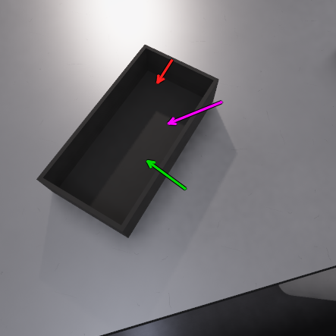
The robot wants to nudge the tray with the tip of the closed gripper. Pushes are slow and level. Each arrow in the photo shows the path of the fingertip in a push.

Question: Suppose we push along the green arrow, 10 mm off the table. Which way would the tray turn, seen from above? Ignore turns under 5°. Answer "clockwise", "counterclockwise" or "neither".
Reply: clockwise
